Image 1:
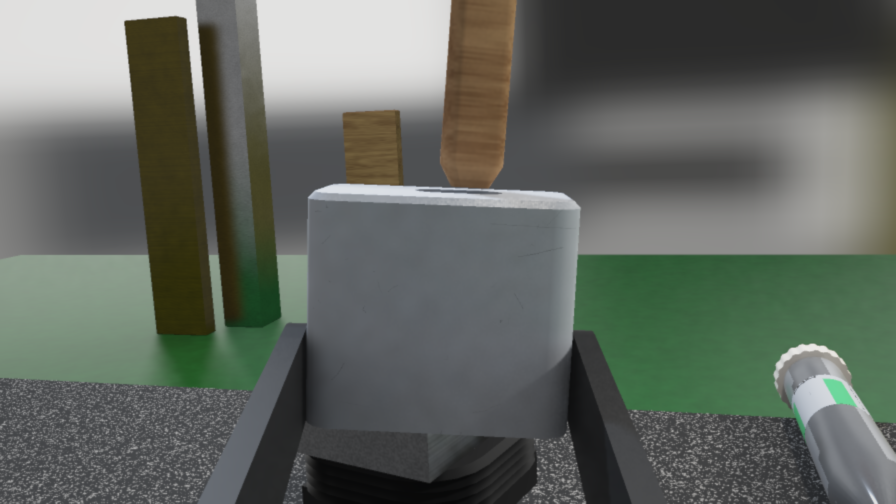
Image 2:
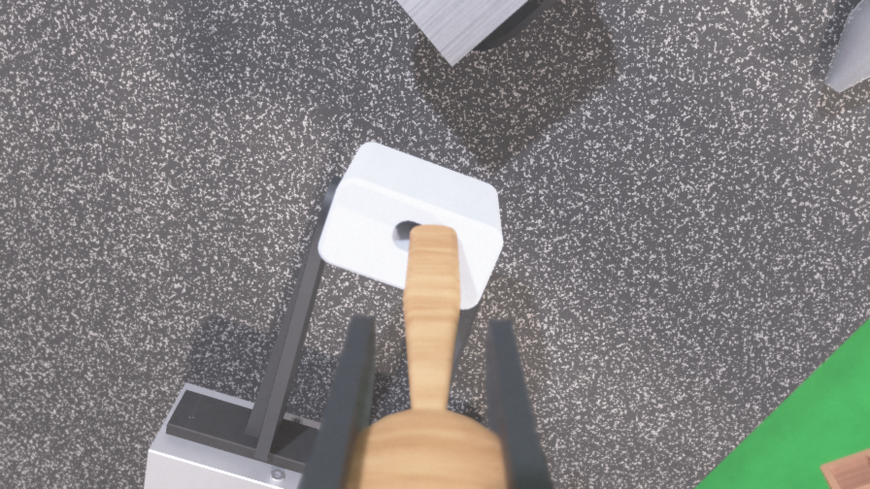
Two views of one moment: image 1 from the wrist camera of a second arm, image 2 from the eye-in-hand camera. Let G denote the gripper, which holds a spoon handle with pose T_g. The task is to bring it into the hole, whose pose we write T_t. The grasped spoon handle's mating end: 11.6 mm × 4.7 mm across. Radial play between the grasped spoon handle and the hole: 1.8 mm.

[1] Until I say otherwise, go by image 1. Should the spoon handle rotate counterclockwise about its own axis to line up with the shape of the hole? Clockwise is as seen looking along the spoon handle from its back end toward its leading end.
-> No
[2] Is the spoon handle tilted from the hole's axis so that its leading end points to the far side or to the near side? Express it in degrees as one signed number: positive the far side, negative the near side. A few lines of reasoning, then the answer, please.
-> Leading end at [469, 187]
20 mm back along its center line: [478, 72]
If it were straight, that would be at [474, 72]
The difference has a component of 0.0 px to the far side
At about 0.47 px/mm, that's 0.0 / 0.47 = 0.0 mm
Its back end leans asin(0.0 / 20) = 0° that way
=> 0
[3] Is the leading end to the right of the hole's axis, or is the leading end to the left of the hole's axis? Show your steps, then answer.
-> Leading end at [469, 187], hole at [458, 191]
Gap along the axis ≈ 0.6 mm
Pushed straight in, it lands at [469, 190]
Its miss has a component of 11.1 px right
Scale that way ≈ 5.7 px/mm
Offset = 11.1 / 5.7 = 1.9 mm
=> Right
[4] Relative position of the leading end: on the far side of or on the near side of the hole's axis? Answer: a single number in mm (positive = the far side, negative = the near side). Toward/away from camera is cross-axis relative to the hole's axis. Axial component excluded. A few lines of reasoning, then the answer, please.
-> Image 1: leading end at [469, 187], hole at [458, 191]
Image 2: leading end at [434, 229], hole at [421, 240]
Let g be the gap along the axis, d the offset away from image 1's camera, and s the offset to the right in image 1
s ≈ 1.9 mm
In image 1 it looks 0.9 mm out along the axis: 1.0 g + 0.07 d = 0.9
In image 2 it looks -3.3 mm out along the axis: 0.36 g - 0.92 d + 0.17 s = -3.3
Solving: g = 0.6 mm, d = 4.2 mm
=> 4.2
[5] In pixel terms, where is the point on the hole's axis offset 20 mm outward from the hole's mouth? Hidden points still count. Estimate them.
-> [463, 73]
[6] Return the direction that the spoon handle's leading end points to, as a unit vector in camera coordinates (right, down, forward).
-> [-0.07, 0.99, 0.15]
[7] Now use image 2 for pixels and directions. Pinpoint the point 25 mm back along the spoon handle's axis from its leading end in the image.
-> [432, 270]
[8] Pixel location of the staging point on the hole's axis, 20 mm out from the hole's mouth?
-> [415, 272]
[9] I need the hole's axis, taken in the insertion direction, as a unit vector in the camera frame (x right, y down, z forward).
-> [0.04, -0.36, 0.93]
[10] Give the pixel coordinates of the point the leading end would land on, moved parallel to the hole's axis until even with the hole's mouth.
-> [434, 228]
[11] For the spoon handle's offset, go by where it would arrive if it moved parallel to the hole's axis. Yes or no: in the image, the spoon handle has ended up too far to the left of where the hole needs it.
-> No
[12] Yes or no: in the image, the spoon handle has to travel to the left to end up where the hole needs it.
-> Yes
